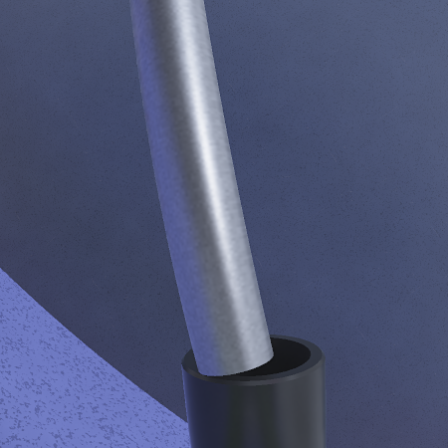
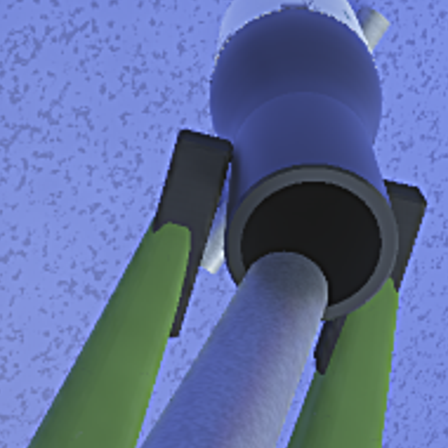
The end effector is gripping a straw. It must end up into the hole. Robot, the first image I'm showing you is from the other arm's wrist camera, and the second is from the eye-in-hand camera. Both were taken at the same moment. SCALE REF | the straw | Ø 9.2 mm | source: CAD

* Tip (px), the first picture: (235, 361)
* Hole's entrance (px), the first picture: (253, 354)
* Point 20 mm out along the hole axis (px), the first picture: (246, 200)
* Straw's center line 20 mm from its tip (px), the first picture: (199, 196)
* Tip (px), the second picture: (285, 291)
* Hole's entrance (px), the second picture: (311, 246)
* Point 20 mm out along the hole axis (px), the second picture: (319, 327)
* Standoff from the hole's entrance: 1.0 mm
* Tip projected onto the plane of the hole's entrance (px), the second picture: (285, 288)
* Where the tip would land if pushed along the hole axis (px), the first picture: (236, 369)
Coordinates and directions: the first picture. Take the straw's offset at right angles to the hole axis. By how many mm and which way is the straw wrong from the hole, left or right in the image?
2.2 mm left
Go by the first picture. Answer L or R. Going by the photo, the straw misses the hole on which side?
L
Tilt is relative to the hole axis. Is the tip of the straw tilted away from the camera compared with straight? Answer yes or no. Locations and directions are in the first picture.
no
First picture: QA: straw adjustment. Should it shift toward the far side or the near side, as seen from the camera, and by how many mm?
Far side, 5.2 mm
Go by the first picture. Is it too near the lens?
Yes
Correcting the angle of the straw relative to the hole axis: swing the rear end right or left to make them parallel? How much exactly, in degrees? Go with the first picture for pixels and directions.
9.9 degrees right
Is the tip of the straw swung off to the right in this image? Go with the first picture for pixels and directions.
Yes.
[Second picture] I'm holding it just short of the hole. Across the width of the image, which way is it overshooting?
To the left.
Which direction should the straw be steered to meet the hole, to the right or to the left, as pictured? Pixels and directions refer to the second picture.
It should be steered to the right.
